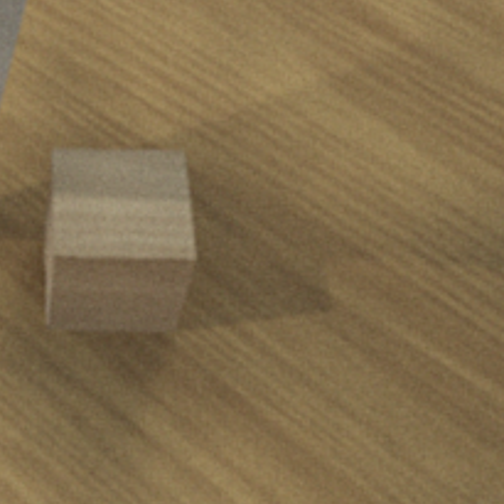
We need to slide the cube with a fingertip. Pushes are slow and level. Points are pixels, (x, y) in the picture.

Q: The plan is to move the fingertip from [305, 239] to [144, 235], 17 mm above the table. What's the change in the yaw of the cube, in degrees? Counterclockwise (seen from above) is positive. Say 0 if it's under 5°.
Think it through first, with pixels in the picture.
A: In the picture, it goes mostly left.
The center of mass is at [114, 241]. Projected to the push's height, it's at [115, 235].
The push's line passes through the center of mass.
Pushing left, through the center of mass, slides it with almost no turn.
Answer: 0
